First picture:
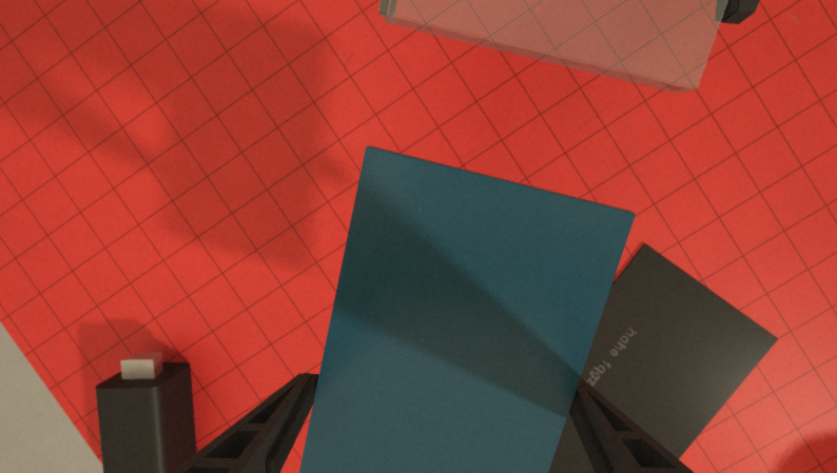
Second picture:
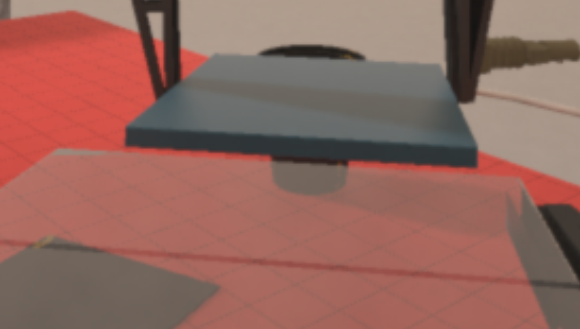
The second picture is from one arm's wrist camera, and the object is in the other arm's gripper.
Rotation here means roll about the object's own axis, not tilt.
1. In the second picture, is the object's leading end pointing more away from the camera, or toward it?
Toward
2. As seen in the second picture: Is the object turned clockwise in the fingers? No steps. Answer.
Yes
